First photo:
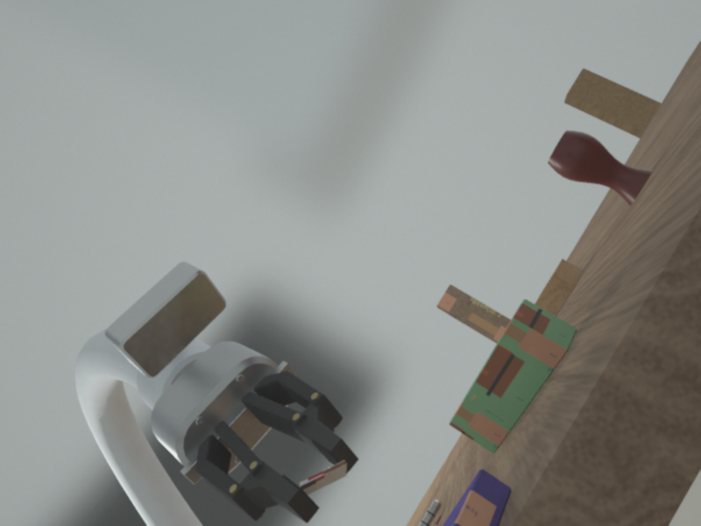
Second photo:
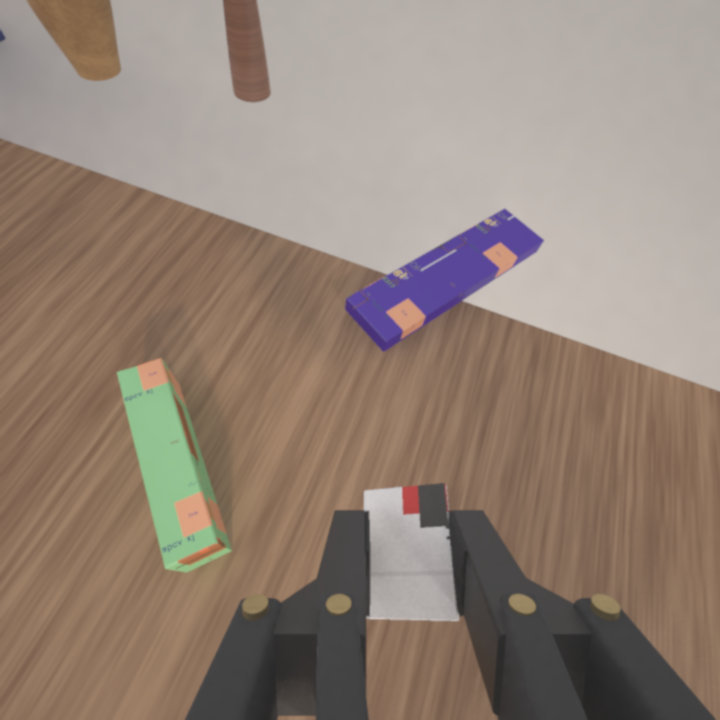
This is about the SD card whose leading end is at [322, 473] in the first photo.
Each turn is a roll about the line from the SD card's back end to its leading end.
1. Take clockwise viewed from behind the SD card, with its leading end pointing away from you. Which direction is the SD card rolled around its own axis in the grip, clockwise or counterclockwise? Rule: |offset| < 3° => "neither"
counterclockwise

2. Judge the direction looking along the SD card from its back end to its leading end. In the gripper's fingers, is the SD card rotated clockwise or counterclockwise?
counterclockwise

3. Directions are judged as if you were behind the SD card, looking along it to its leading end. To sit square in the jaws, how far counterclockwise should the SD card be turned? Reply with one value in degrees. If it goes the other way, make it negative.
-25

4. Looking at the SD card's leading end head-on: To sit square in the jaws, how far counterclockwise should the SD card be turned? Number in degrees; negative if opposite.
+25

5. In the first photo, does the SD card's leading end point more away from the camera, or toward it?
toward
